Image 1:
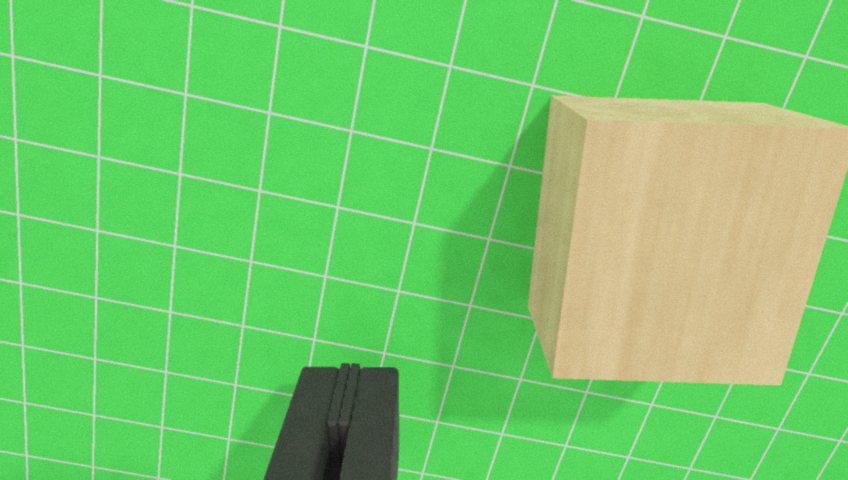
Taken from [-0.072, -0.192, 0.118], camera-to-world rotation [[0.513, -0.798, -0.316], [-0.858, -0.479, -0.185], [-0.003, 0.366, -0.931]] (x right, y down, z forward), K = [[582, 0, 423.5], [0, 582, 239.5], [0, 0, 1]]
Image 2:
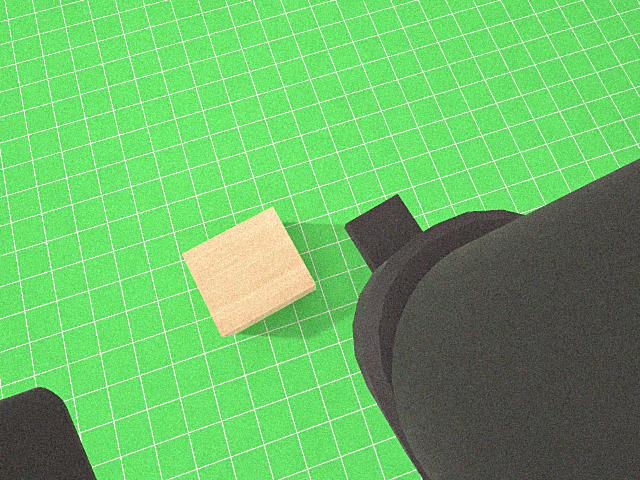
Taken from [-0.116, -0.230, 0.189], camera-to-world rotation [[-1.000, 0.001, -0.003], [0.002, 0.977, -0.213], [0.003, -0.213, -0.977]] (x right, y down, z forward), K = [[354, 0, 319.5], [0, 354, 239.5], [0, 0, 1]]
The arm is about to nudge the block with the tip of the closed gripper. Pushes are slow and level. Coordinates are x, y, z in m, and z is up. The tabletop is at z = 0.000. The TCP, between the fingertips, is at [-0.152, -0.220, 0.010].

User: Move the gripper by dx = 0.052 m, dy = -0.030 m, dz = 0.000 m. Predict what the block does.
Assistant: It slides, and turns counterclockwise by about 15° (seen from above).

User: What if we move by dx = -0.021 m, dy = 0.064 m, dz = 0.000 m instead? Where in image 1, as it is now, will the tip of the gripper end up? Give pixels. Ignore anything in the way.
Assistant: [49, 347]

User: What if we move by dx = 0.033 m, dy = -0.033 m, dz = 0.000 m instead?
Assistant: [557, 360]

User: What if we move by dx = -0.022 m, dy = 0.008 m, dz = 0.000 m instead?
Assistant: [278, 455]
